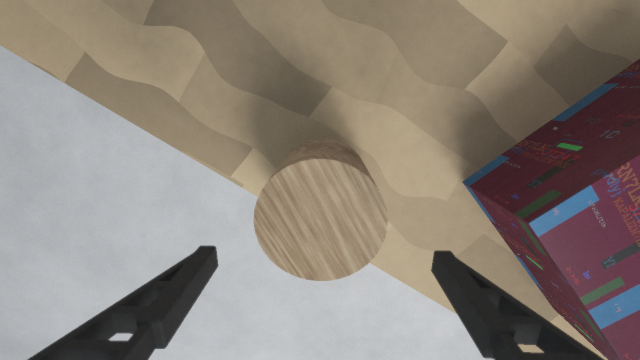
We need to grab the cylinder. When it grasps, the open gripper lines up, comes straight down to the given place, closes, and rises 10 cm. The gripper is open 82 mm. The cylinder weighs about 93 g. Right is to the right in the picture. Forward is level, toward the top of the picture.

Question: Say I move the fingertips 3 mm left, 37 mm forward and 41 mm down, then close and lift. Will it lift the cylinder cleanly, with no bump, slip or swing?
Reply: No
